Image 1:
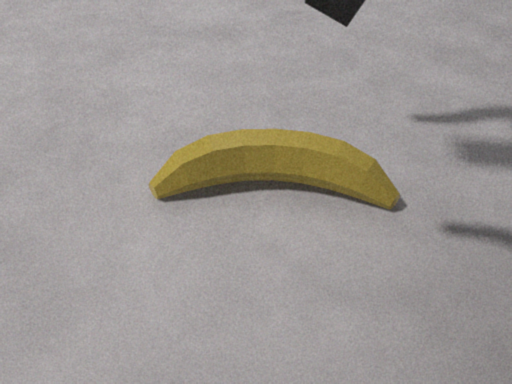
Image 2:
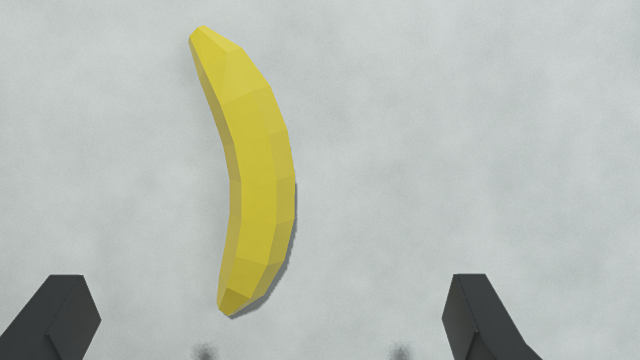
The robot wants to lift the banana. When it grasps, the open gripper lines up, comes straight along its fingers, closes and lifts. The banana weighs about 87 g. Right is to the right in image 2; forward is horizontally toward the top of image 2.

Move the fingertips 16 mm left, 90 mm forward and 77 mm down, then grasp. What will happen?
The fingers miss it, and close on air.

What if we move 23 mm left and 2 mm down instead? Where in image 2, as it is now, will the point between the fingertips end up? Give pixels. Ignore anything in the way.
[191, 296]

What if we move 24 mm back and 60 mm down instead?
[284, 292]
